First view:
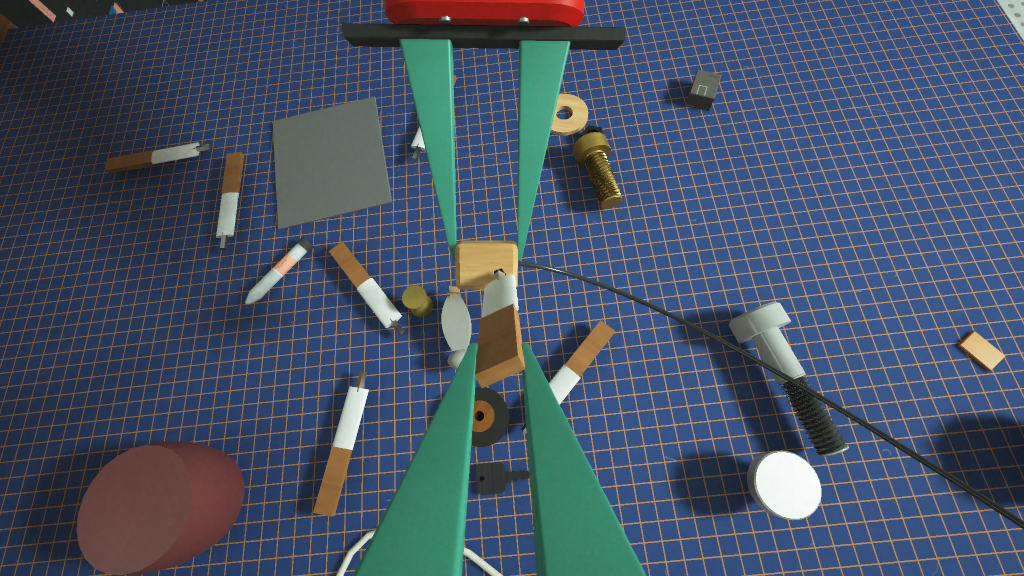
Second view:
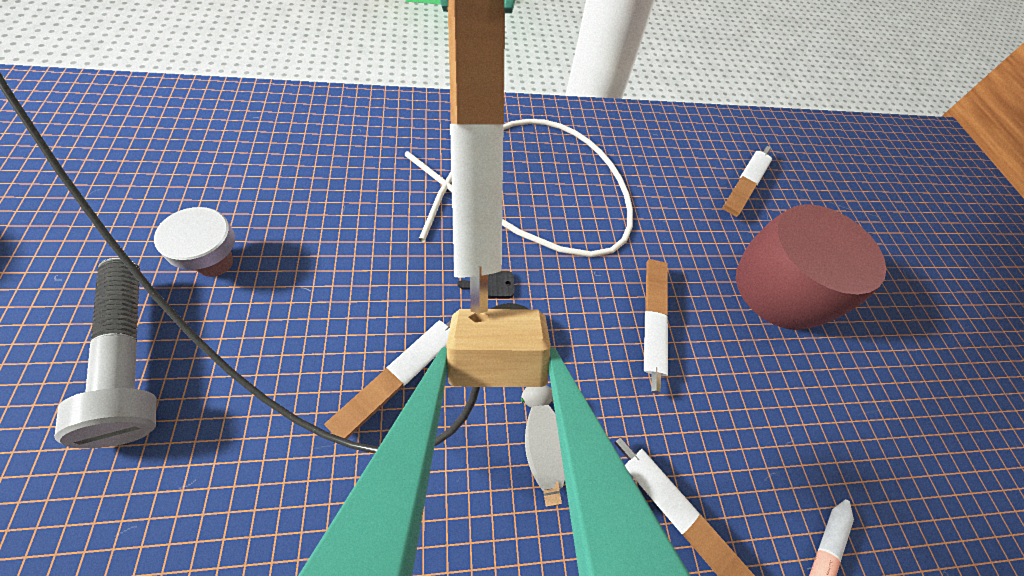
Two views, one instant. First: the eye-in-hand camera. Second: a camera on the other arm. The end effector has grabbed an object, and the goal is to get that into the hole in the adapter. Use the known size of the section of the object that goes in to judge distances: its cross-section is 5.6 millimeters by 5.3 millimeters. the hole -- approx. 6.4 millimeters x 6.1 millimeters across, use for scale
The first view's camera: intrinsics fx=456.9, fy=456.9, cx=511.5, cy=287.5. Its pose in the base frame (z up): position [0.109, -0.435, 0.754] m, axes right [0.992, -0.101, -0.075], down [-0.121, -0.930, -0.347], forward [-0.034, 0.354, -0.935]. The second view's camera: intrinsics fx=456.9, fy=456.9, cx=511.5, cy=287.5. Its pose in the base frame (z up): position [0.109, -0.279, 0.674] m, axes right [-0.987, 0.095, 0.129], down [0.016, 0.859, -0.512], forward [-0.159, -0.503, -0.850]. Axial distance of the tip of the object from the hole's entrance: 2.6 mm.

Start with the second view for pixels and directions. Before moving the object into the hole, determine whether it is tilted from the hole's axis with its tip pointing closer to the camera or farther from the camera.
closer

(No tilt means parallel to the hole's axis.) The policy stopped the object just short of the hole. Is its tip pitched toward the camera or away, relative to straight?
Its tip is pitched toward the camera.

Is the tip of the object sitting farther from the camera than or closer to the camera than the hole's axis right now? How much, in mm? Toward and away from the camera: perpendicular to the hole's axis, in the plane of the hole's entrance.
closer, 0.2 mm

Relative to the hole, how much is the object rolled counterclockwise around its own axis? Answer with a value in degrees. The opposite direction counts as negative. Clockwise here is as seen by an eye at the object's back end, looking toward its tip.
+26
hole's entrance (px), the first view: (499, 274)
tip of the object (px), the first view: (499, 275)
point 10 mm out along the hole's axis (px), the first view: (499, 279)
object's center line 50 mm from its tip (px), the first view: (499, 310)
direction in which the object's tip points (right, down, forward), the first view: [-0.03, -0.30, 0.95]
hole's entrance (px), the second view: (479, 317)
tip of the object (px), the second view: (478, 310)
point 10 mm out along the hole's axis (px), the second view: (479, 289)
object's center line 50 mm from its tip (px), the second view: (477, 149)
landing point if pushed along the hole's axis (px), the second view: (479, 317)
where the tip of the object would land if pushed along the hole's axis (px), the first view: (499, 274)
